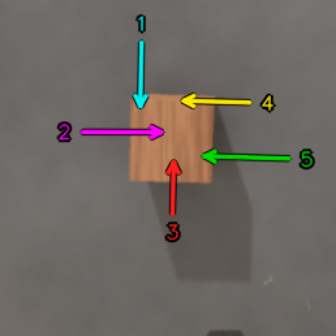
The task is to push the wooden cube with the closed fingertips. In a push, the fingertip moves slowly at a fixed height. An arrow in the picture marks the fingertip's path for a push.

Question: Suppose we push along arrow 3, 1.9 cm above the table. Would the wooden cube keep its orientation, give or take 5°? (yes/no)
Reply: yes
